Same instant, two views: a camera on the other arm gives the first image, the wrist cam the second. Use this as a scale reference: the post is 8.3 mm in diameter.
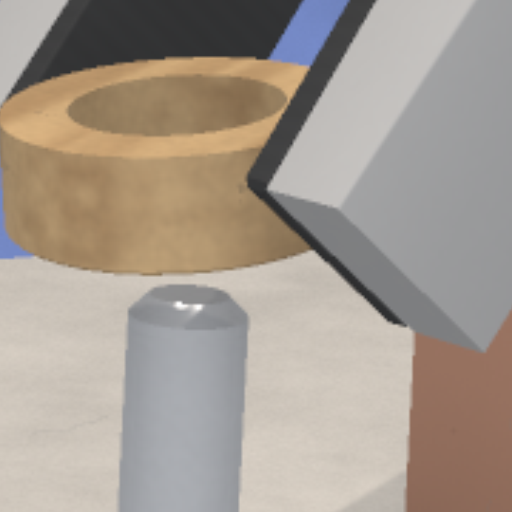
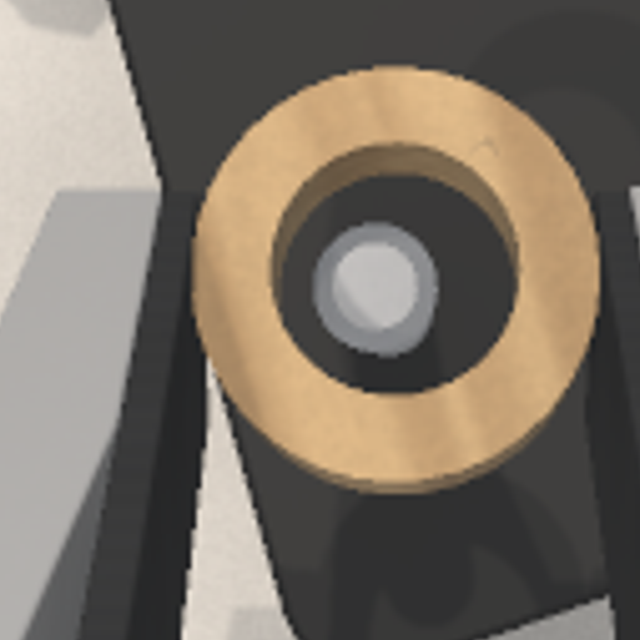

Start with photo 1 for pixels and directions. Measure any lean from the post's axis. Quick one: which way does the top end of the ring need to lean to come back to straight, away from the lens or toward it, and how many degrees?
Away from the lens, 6.1°
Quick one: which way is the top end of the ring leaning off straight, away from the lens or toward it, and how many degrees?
Toward the lens, 6.1°
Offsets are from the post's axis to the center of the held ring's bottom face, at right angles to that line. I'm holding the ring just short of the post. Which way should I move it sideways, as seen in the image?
Right.
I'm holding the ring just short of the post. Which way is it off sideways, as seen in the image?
Left.
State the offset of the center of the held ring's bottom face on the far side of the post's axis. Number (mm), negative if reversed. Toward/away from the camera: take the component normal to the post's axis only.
1.5
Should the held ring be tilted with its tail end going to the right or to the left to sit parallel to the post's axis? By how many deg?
right, 6.0 degrees
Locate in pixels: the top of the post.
x=189, y=294
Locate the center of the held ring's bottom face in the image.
x=183, y=215
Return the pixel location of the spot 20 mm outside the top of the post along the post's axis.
x=204, y=4
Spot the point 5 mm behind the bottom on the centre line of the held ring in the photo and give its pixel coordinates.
x=179, y=145
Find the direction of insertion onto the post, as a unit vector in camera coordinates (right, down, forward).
[-0.05, 1.00, 0.02]
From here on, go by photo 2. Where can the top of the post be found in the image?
x=375, y=286
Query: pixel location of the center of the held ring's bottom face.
x=397, y=290
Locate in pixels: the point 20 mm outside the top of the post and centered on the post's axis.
x=367, y=273
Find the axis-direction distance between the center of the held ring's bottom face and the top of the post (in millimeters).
5.1 mm
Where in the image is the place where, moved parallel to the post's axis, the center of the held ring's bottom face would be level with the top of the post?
x=398, y=293
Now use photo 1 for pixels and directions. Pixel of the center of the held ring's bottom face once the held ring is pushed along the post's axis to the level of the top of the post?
x=179, y=288
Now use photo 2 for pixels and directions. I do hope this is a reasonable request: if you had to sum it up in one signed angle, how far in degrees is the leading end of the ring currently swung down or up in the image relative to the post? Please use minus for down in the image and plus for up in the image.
-8.5°
